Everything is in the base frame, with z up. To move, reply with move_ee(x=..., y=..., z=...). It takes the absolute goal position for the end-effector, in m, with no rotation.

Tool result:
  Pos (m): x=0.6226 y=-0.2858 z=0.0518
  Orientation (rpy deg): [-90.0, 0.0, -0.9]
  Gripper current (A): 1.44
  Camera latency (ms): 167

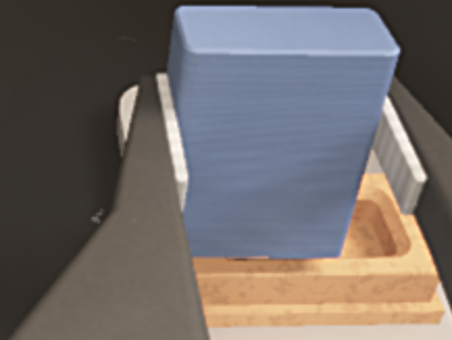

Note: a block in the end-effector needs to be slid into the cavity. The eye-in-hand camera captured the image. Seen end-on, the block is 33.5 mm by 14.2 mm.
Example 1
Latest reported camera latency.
167 ms
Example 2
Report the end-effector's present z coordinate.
0.0518 m
